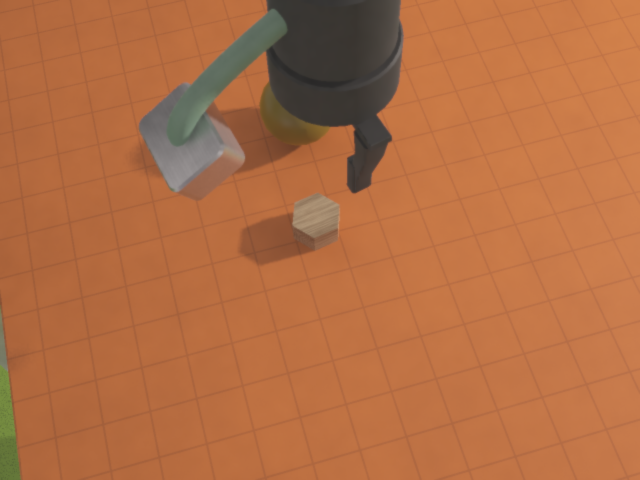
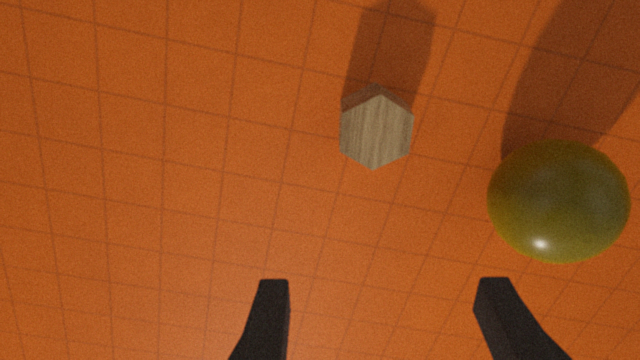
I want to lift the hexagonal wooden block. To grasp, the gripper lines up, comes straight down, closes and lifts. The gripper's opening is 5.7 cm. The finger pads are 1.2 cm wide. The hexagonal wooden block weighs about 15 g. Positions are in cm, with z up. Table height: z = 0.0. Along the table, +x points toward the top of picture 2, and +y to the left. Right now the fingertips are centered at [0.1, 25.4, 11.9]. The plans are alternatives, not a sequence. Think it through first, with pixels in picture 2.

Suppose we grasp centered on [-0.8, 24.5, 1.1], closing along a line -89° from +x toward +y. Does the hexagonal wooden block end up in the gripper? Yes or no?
Open fingertips: [320, 162] and [424, 161]
Their height above the table: 1.1 cm
Way in: clear.
The fingers overlap it by 1.1 cm from their tips.
They meet a corner or a slope.
That's too steep for friction to hold.
Answer: No

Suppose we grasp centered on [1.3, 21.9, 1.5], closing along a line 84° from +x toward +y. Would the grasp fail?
Open fingertips: [370, 123] and [478, 135]
Their height above the table: 1.5 cm
Way in: a finger hits the hexagonal wooden block at [373, 116].
Answer: Yes
